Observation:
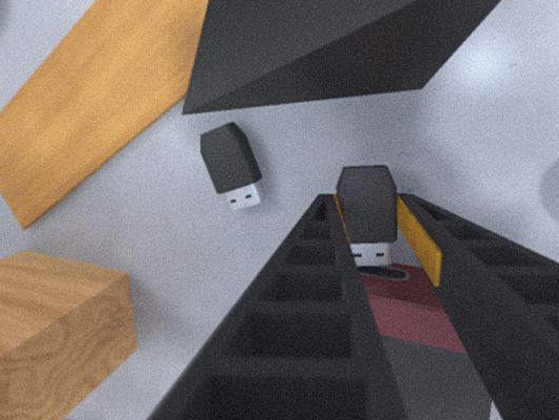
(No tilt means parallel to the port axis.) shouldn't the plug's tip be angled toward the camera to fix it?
no
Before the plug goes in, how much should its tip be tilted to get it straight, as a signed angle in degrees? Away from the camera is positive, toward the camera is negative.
+5.4°
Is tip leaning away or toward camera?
toward
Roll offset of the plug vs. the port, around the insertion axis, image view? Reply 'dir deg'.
ccw 19.1
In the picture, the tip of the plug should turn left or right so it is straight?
left
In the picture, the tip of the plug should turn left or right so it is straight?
left
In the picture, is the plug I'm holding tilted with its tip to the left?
No
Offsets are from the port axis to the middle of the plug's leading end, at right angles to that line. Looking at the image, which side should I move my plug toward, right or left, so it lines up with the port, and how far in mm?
Right, 4 mm
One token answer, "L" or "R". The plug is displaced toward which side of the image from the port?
L
